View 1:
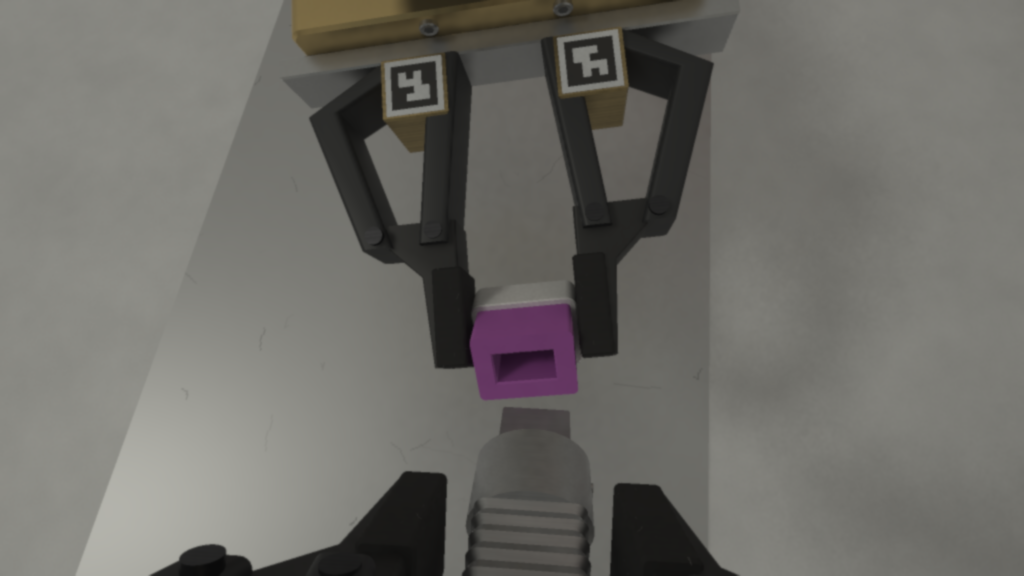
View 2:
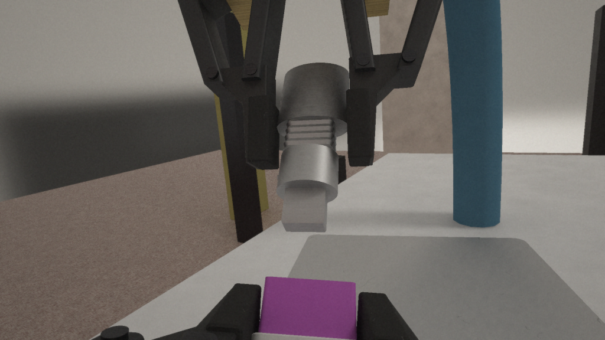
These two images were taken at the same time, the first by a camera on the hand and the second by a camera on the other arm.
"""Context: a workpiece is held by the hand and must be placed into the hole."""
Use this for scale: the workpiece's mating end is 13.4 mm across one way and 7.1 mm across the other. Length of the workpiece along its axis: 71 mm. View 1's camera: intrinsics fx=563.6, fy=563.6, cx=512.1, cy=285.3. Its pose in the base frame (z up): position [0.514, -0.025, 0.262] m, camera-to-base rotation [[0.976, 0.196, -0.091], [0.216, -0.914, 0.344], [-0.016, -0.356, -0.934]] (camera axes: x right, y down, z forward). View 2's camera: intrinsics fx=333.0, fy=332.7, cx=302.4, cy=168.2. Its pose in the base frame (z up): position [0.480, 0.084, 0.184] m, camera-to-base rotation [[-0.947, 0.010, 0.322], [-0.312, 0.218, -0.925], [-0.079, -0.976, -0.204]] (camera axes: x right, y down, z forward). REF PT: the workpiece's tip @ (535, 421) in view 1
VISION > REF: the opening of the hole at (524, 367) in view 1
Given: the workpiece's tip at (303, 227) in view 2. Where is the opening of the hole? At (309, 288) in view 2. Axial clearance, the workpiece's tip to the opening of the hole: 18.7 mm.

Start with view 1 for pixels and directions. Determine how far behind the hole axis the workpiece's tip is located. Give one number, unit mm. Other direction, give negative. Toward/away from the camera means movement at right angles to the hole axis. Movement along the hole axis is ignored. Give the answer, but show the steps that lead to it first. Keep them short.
View 1: tip at (535, 421), hole at (524, 367)
View 2: tip at (303, 227), hole at (309, 288)
Let g be the gap along the axis, d the offset away from view 1's camera, and s the offset to the right in view 1
s ≈ 3.0 mm
In view 1 it looks 10.8 mm out along the axis: 0.57 g + 0.82 d - 0.02 s = 10.8
In view 2 it looks 17.8 mm out along the axis: 0.97 g - 0.25 d - 0.04 s = 17.8
Solving: g = 18.6 mm, d = 0.3 mm
=> 0.3

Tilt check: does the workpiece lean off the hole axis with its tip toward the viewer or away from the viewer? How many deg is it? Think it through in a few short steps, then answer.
If it were straight, the workpiece would be seen about 40° from end-on
It's seen about 39° from end-on
Its rear end leans 40 - 39 = 1° toward the viewer, so its tip points away from the viewer
=> 1 degree away

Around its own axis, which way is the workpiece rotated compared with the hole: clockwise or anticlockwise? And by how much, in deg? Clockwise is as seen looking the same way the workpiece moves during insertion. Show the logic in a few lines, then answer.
Across its tip, its midline runs from (504, 419) to (567, 423)
Matched to the hole, that would run from (504, 423) to (566, 419)
So it's rolled about 9° clockwise
=> 9 degrees clockwise

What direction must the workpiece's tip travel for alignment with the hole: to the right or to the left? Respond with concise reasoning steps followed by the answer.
Tip at (535, 421), hole at (524, 367)
Gap along the axis ≈ 18.7 mm
Pushed straight in, it lands at (537, 369)
Its miss has a component of 12.9 px to the right
Scale that way ≈ 4.28 px/mm
Offset = 12.9 / 4.28 = 3.0 mm
=> Left
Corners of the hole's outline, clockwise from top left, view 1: (492, 355), (553, 350), (556, 378), (497, 383)
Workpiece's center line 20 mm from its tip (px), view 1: (531, 496)
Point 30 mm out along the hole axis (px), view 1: (518, 459)
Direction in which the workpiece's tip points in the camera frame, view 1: [0.07, -0.43, 0.90]
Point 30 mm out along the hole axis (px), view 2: (314, 195)
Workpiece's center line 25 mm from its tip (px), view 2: (309, 162)
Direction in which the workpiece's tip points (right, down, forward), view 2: [-0.08, 0.83, -0.55]
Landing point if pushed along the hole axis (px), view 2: (299, 288)
